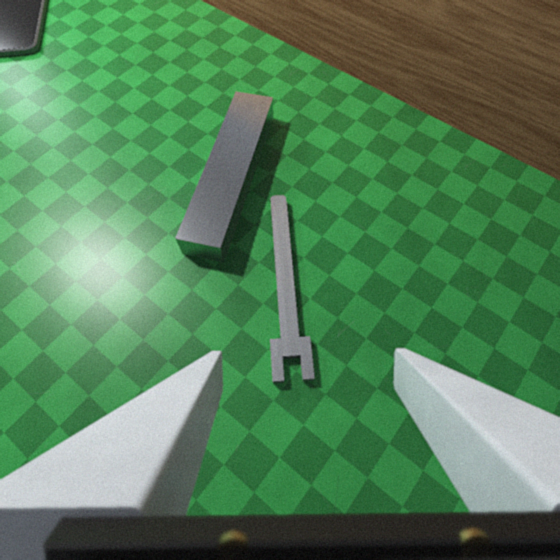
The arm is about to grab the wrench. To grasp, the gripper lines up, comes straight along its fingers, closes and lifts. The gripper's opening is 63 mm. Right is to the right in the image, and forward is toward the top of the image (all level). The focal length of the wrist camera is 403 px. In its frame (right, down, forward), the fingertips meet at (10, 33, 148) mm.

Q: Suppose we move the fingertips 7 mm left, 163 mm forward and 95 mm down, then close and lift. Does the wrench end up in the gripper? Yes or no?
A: No
